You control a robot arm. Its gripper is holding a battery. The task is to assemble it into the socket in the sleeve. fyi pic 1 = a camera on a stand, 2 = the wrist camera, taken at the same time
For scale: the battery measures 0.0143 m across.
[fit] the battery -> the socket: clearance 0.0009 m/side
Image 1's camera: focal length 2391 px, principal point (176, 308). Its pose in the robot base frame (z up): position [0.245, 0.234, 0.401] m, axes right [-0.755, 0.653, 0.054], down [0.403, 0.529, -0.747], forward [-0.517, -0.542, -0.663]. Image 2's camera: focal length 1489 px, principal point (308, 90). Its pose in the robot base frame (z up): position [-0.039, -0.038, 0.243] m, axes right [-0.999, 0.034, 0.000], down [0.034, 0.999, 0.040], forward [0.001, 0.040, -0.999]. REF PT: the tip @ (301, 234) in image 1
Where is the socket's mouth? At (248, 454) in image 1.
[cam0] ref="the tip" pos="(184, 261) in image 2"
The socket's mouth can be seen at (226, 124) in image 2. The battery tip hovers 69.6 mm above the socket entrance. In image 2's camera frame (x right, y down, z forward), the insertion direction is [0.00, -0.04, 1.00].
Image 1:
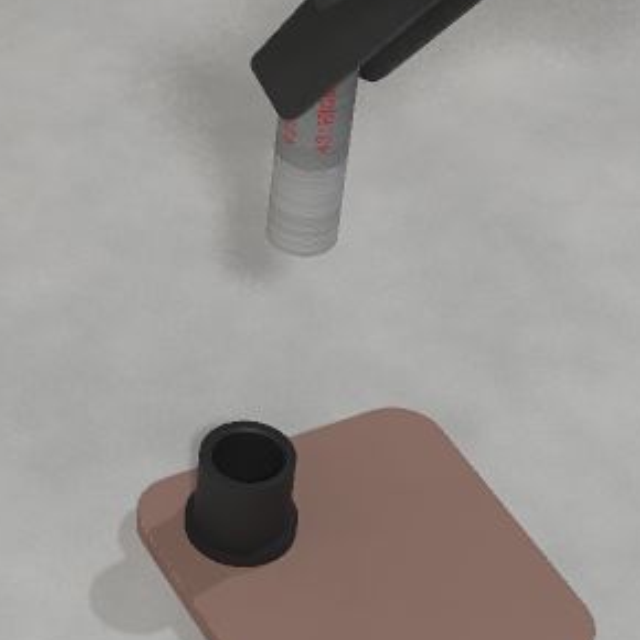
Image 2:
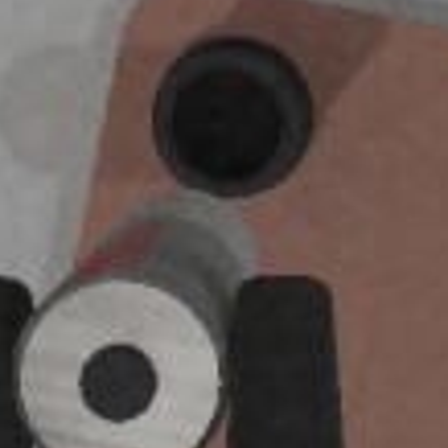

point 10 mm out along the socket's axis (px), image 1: (251, 422)
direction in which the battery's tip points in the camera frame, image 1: [-0.05, 0.75, 0.66]
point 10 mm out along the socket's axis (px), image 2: (222, 129)
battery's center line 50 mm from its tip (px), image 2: (119, 380)
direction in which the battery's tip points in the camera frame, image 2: [0.00, -0.04, 1.00]
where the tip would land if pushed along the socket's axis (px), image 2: (224, 186)
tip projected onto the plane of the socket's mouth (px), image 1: (273, 479)
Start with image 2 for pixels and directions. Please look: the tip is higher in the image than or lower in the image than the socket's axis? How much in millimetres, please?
lower, 9 mm
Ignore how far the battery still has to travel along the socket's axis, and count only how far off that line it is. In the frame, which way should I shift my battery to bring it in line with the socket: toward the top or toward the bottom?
top
